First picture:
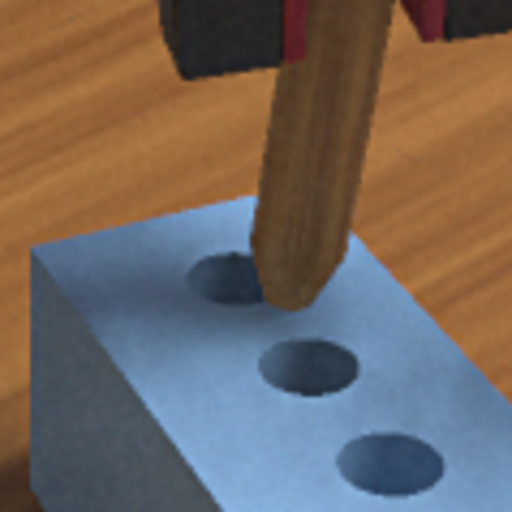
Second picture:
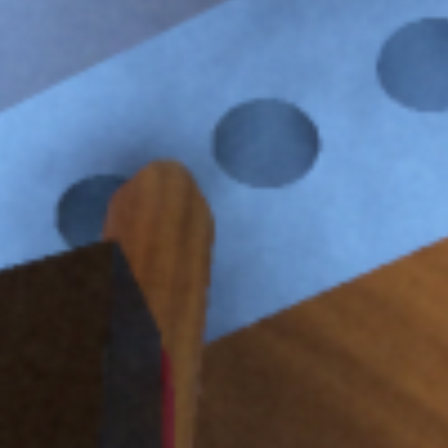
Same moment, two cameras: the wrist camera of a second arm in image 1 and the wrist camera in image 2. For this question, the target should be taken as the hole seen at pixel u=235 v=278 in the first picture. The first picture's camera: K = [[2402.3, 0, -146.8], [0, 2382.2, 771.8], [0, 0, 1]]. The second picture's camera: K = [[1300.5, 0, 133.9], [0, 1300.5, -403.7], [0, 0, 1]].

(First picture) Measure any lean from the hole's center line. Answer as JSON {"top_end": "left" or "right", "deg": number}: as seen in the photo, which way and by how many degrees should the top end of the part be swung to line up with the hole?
{"top_end": "left", "deg": 5}

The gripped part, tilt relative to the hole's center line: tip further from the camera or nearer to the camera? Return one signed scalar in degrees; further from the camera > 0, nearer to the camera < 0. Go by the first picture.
-5

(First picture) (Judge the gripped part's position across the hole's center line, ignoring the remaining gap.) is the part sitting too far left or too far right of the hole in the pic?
too far right

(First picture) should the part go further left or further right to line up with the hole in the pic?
further left

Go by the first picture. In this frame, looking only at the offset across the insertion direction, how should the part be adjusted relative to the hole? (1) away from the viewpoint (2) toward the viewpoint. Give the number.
1
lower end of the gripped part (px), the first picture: (288, 299)
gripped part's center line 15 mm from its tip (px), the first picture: (313, 159)
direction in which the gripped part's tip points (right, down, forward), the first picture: [-0.04, 0.76, 0.65]
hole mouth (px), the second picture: (107, 218)
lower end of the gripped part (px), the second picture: (167, 181)
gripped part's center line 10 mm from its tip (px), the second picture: (154, 259)
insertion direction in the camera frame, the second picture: [0.04, -0.28, 0.96]
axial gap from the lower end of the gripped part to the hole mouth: 1.7 mm
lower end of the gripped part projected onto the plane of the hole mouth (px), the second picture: (167, 168)
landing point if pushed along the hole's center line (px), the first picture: (287, 313)
